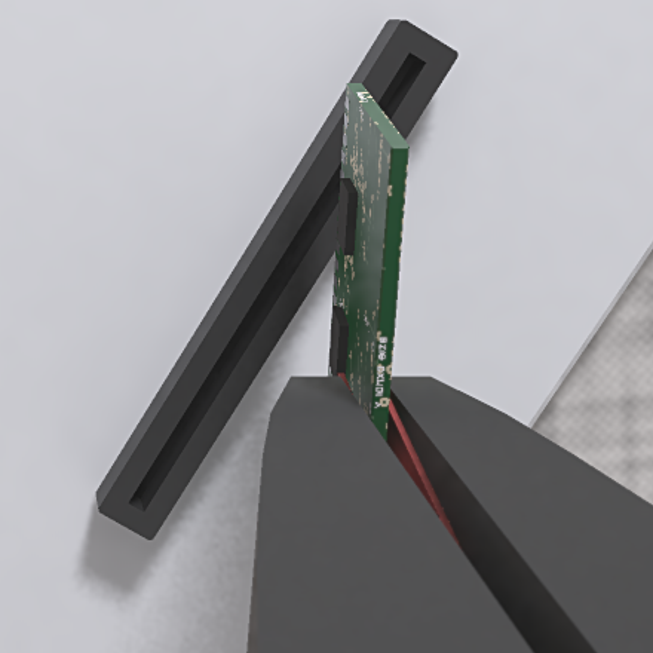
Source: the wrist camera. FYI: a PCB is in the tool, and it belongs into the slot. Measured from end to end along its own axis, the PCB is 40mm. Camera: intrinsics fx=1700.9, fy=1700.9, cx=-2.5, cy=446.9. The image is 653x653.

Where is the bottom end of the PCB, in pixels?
(335, 353)
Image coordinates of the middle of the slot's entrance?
(272, 290)
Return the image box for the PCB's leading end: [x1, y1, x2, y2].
[313, 92, 360, 588]
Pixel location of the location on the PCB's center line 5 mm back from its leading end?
(339, 365)
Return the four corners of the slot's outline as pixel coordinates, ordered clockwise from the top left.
(407, 55), (424, 65), (145, 509), (129, 500)
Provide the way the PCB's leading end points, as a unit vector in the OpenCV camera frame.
[0.09, -0.34, 0.94]
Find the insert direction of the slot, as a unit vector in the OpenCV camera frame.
[0.00, -0.25, 0.97]
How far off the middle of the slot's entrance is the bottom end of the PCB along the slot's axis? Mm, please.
Hard to tell from nearly end-on: about 0 to 16 mm. A side view would settle it.
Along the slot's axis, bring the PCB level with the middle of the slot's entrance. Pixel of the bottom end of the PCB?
(324, 341)
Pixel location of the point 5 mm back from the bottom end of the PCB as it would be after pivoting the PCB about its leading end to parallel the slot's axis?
(344, 362)
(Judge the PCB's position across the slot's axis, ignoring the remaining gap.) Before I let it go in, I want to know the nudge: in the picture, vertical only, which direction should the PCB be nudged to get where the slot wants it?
Up
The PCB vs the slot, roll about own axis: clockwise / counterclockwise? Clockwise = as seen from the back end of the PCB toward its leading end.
counterclockwise
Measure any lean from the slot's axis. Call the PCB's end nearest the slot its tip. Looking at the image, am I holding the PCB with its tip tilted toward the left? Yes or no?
No
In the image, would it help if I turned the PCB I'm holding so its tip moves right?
No
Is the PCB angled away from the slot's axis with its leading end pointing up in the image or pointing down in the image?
up
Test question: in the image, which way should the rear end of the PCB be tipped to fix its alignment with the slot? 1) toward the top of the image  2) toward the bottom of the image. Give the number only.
1
